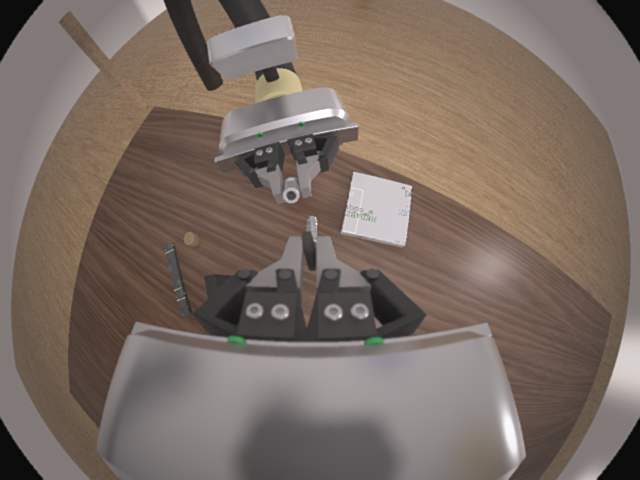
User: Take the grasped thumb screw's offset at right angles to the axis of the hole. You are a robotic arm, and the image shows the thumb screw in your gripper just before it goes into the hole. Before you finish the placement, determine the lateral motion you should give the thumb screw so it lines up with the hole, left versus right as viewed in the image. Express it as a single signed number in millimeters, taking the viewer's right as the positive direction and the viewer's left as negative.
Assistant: -13 mm

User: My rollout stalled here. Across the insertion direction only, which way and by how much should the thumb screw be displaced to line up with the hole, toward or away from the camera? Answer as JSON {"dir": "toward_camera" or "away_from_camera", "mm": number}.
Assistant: {"dir": "toward_camera", "mm": 4}

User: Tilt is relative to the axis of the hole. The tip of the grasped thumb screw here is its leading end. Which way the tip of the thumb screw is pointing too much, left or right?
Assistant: It points too much to the right.
